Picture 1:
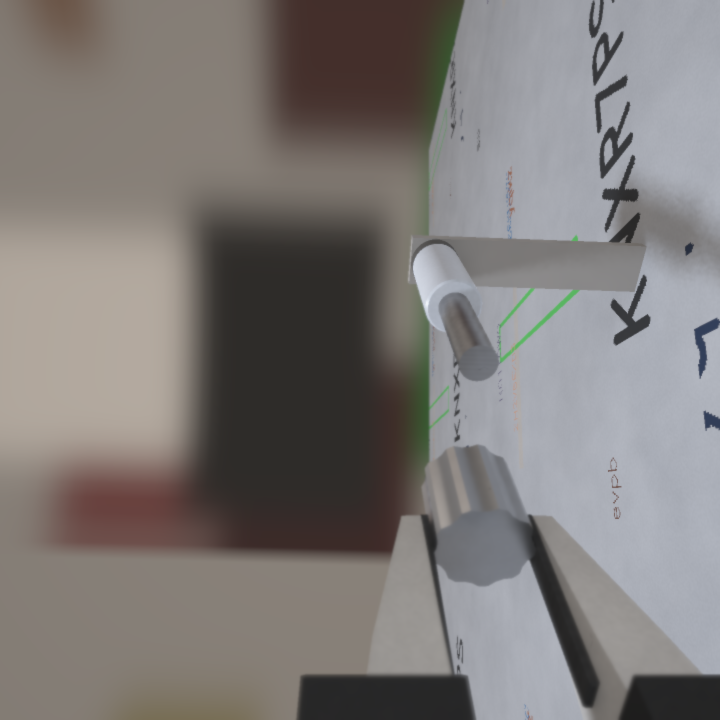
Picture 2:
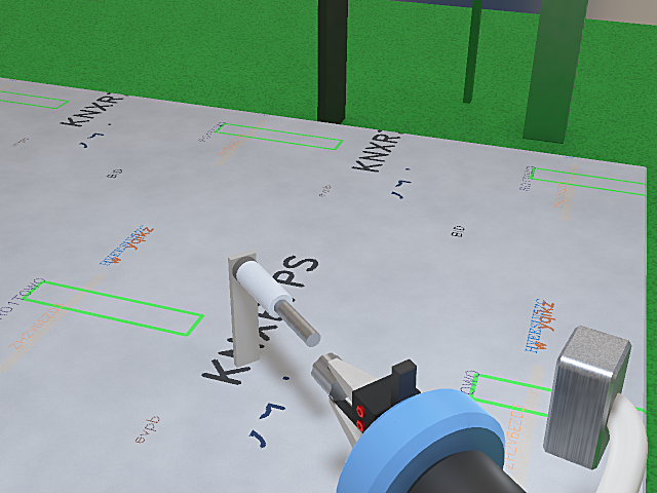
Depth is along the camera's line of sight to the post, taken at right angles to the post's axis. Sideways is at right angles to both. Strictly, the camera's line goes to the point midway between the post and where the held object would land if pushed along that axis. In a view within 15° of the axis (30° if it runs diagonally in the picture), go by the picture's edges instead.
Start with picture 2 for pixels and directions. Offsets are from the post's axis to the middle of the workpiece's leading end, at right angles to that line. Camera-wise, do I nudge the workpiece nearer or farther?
farther
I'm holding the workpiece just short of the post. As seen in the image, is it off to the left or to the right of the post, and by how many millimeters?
To the left, 5.0 mm
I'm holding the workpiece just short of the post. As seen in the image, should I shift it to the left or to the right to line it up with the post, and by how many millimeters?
To the right, 5.0 mm
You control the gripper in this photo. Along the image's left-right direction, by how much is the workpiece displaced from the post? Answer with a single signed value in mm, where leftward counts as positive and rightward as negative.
+5.0 mm
